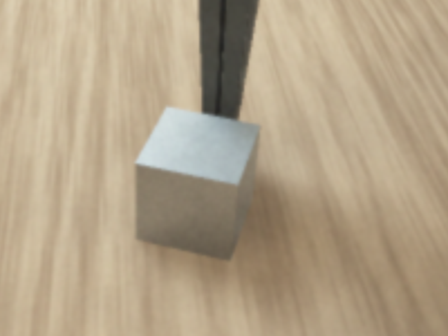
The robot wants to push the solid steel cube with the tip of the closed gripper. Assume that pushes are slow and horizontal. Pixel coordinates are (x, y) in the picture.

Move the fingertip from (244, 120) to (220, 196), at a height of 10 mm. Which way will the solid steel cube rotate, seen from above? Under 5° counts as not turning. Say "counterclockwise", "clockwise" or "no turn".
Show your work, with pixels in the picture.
In the picture, it goes mostly down.
The center of mass is at (198, 182). Projected to the push's height, it's at (197, 199).
The push's line passes right of the center of mass.
Pushing down, right of the center of mass, turns it clockwise.
Answer: clockwise
